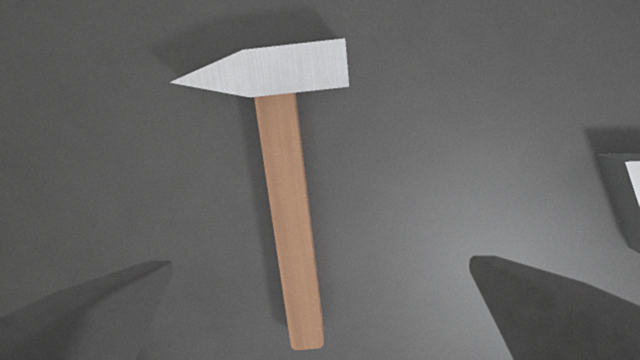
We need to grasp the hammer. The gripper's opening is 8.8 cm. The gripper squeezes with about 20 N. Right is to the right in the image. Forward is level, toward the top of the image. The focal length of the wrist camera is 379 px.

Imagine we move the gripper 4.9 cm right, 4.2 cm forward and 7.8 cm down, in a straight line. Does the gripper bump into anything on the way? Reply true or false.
false
